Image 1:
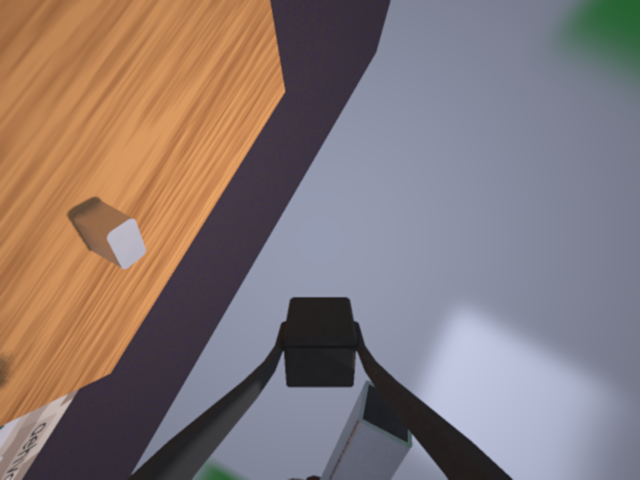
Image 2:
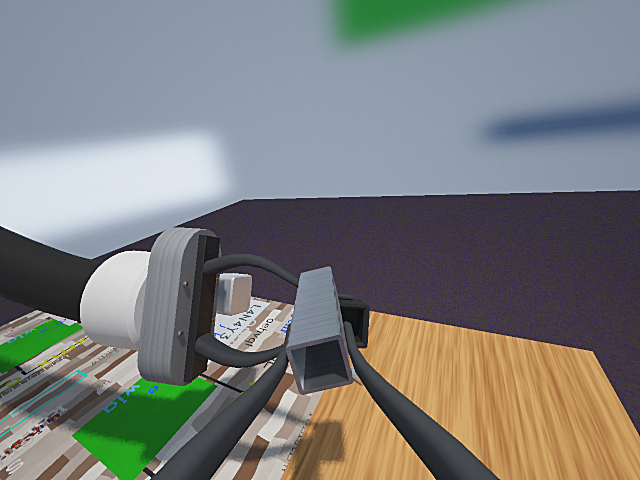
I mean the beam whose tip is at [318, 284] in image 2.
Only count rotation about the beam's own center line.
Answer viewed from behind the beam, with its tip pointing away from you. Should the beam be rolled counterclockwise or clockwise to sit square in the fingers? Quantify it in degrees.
Clockwise, 13 degrees
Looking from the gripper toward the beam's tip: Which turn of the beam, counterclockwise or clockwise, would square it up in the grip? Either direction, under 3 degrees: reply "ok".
Clockwise
